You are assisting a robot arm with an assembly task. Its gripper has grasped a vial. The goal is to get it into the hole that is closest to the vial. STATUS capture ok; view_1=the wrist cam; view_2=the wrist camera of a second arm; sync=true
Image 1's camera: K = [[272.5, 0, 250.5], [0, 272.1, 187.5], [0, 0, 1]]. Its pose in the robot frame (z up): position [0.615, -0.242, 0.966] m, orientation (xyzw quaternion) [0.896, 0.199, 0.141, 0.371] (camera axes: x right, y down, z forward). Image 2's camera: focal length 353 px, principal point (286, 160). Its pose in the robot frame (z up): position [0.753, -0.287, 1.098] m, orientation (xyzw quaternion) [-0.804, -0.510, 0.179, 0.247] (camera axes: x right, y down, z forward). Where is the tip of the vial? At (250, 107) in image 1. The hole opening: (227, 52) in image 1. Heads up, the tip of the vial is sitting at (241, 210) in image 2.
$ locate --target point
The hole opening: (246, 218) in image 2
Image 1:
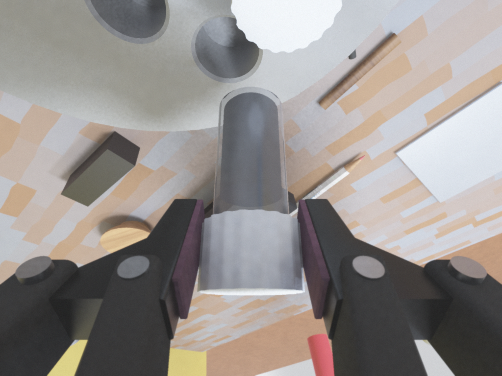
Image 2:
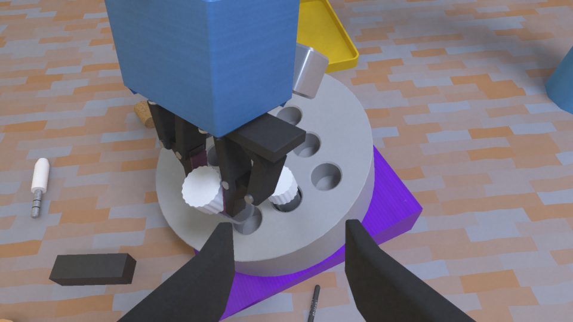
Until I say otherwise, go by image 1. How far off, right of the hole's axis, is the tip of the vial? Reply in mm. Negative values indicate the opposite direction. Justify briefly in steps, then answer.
Tip at (250, 107), hole at (227, 52)
Gap along the axis ≈ 27.3 mm
Pushed straight in, it lands at (250, 53)
Its miss has a component of 23.6 px right
Scale that way ≈ 2.9 px/mm
Offset = 23.6 / 2.9 = 8.1 mm
Answer: 8.1
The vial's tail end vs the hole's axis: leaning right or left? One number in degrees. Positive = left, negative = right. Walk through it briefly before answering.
Tip at (250, 107)
50 mm back along its center line: (251, 289)
If it were straight, that would be at (250, 283)
The difference has a component of 2.6 px right
At about 4.83 px/mm, that's 2.6 / 4.83 = 0.5 mm
Its tail end leans asin(0.5 / 50) = 1° that way, so its tip points left
Answer: -1
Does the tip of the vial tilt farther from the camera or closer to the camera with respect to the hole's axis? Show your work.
If it were straight, the vial would be seen about 41° from end-on
It's seen about 49° from end-on
Its tail end leans 49 - 41 = 8° farther from the camera, so its tip points closer to the camera
Answer: Closer
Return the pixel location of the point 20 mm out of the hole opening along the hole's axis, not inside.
(224, 90)
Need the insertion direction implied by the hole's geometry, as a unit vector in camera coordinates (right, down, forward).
[0.00, -0.85, 0.53]
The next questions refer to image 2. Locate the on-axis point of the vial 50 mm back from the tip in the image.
(201, 186)
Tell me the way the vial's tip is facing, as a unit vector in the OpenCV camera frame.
[0.31, 0.38, 0.87]
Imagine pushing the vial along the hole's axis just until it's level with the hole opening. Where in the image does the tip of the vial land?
(254, 224)
